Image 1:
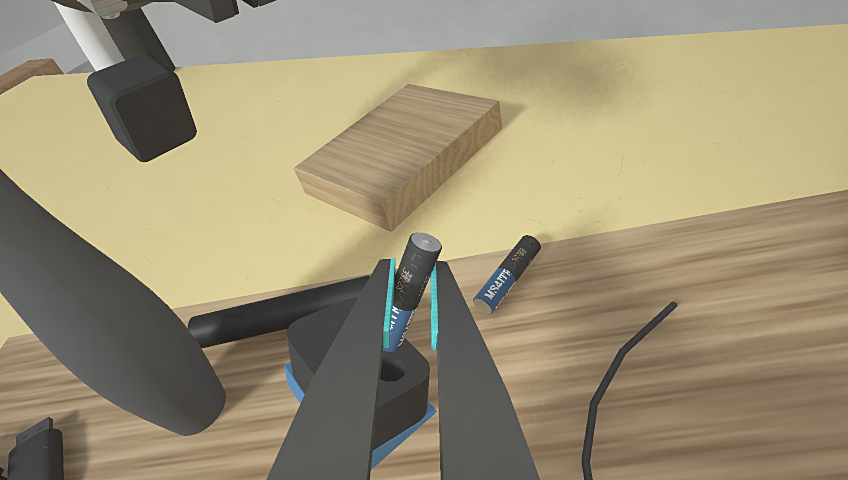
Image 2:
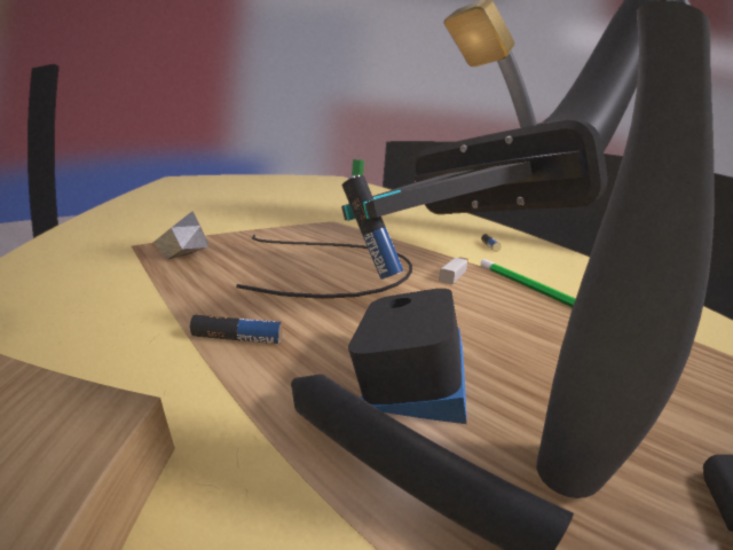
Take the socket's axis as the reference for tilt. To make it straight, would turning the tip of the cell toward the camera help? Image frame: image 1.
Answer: Yes
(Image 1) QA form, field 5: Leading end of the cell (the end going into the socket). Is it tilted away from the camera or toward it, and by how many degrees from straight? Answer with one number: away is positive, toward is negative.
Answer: 1.7°
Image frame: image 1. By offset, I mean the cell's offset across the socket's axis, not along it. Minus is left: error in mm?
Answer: -1.2 mm
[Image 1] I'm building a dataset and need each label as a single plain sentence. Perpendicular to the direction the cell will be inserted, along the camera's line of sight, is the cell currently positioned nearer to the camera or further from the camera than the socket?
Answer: It is positioned further from the camera.
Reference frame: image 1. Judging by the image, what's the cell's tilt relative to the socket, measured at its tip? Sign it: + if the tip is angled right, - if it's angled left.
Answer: -15.6°
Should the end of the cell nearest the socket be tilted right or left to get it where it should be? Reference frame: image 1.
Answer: right
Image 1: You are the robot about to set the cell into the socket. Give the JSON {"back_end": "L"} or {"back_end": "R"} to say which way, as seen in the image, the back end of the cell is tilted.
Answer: {"back_end": "R"}
